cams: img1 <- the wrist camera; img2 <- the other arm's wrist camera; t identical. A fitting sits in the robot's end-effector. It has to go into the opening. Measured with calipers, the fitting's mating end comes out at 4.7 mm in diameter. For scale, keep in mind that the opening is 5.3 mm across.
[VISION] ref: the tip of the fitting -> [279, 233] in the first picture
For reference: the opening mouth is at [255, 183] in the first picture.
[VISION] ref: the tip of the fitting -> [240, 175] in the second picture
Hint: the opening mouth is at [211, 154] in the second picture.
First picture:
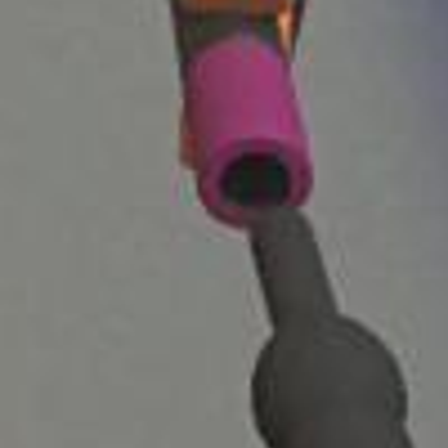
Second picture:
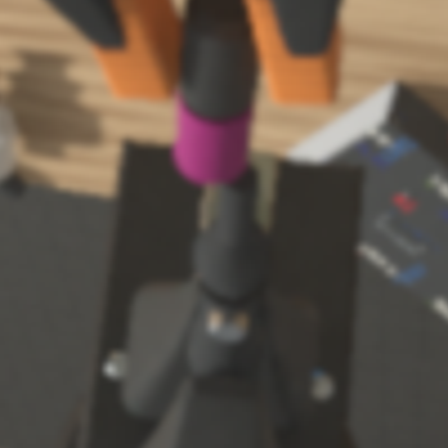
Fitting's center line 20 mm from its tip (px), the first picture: [332, 411]
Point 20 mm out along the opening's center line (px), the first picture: [286, 351]
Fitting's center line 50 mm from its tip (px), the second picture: [225, 358]
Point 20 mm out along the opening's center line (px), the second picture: [204, 232]
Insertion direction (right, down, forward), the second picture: [0.15, -0.45, -0.88]
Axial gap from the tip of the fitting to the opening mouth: 0.0010 m
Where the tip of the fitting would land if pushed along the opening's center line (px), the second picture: [241, 170]
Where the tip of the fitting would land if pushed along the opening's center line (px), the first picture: [278, 225]
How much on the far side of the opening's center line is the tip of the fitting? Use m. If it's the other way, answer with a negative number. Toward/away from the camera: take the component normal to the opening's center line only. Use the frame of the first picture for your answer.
+0.0038
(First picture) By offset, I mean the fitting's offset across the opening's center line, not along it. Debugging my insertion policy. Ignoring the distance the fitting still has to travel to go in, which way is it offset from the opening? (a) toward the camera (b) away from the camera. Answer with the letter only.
b
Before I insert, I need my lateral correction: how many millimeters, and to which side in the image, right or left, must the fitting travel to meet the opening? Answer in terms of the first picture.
1.0 mm, left
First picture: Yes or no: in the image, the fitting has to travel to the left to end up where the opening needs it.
Yes
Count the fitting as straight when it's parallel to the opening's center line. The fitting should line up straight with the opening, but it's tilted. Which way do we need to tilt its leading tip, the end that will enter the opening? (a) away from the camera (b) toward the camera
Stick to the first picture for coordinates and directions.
a
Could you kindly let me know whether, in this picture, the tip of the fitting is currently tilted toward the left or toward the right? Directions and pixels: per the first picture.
The tip is tilted toward the left.
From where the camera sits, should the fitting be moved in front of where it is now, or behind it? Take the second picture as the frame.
behind
